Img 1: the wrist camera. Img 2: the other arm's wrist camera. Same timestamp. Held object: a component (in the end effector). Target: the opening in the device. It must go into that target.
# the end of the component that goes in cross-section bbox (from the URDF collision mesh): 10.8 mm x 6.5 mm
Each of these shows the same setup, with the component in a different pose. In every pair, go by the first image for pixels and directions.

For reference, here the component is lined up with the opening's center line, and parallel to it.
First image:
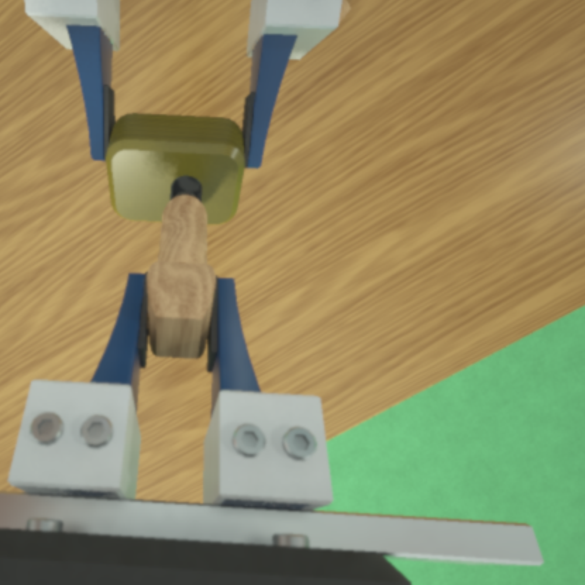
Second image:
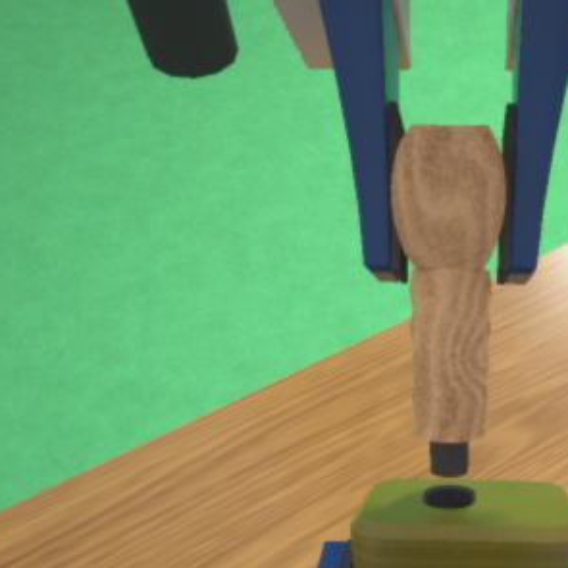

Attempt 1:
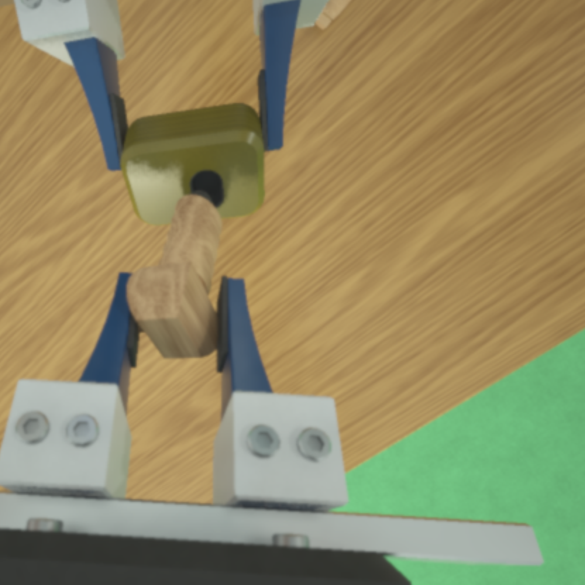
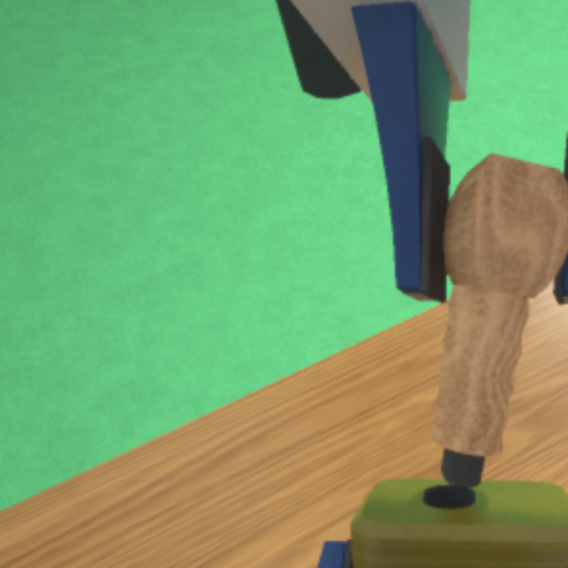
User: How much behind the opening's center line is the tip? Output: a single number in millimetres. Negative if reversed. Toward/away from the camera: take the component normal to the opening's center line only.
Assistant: +3.0
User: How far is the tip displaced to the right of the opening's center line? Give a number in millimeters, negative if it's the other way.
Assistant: -1.4
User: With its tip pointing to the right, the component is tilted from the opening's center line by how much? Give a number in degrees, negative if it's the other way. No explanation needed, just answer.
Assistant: +8
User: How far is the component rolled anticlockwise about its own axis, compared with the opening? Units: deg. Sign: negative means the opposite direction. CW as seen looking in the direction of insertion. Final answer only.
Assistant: +11
